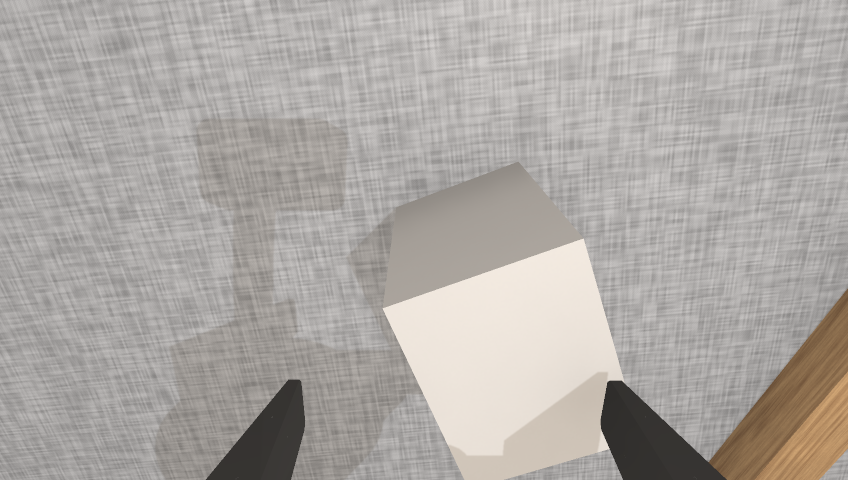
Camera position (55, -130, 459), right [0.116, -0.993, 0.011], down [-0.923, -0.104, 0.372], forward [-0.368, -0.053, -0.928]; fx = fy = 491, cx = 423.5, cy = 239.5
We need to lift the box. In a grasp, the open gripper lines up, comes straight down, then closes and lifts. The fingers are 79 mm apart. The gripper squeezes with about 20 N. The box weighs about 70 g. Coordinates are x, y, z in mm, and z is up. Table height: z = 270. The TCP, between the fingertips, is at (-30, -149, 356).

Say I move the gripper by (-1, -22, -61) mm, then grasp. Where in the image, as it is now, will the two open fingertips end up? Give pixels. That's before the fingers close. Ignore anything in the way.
(397, 301) and (604, 302)

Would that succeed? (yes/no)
yes
